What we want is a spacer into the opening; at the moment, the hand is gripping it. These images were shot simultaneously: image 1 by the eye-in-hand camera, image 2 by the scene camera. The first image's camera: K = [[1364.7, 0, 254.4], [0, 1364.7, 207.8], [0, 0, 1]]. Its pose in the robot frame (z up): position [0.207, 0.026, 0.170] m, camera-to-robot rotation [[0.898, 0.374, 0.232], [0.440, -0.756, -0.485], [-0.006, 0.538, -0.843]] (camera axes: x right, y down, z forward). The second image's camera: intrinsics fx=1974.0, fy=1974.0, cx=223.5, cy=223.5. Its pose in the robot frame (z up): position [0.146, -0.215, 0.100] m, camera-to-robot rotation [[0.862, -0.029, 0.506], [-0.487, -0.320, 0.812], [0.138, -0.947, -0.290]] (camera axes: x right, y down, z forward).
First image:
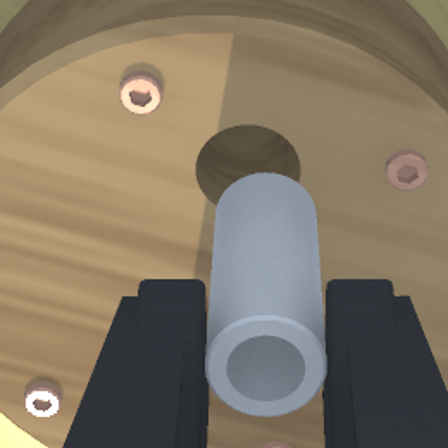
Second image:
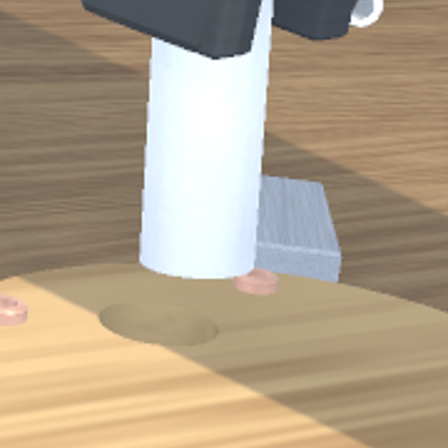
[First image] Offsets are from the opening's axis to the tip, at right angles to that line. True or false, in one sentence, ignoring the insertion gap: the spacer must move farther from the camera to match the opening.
False, it must not move farther from the camera.
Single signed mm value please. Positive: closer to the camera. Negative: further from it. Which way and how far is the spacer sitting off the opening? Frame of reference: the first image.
-2.2
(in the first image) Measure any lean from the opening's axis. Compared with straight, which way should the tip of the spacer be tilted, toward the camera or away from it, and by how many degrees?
Toward the camera, 5°
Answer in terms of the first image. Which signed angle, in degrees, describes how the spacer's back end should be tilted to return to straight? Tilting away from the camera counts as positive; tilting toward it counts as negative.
+5°
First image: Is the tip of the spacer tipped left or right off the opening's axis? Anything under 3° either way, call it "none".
none
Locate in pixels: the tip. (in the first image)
(265, 218)
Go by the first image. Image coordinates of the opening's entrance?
(248, 170)
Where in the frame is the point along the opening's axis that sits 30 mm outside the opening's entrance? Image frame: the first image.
(245, 324)
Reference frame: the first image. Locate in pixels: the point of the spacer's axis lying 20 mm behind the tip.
(265, 309)
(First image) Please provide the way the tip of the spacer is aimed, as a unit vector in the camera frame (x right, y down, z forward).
[0.01, -0.46, 0.89]
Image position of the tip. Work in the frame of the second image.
(196, 262)
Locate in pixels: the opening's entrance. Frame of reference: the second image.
(158, 323)
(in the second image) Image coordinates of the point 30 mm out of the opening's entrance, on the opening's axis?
(197, 39)
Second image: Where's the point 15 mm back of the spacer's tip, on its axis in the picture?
(206, 118)
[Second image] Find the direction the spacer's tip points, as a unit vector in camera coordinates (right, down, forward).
[-0.07, 0.97, 0.24]
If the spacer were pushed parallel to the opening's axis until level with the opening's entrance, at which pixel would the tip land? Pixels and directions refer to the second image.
(187, 325)
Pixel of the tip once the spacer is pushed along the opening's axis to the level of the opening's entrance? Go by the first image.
(265, 186)
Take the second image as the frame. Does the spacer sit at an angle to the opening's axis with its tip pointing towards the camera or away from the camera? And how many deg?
3° towards
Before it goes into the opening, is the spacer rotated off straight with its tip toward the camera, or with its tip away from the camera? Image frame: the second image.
It's rotated with its tip toward the camera.
